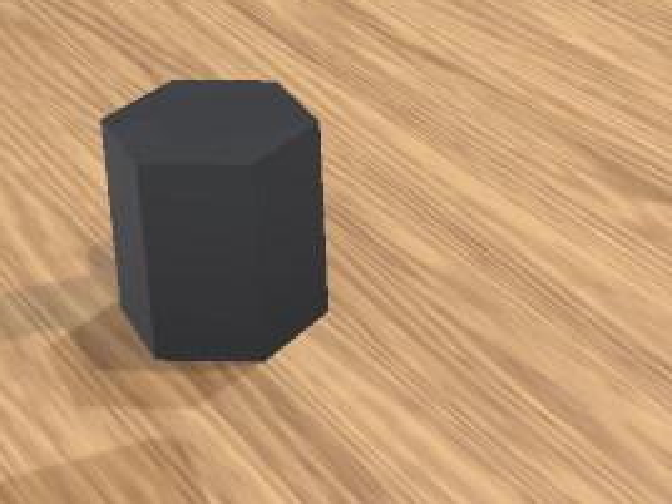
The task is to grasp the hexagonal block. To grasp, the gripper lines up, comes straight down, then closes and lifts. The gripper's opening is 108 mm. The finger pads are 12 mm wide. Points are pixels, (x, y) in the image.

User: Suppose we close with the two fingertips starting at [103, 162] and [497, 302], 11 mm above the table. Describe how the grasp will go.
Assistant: It slips out as the fingers close.
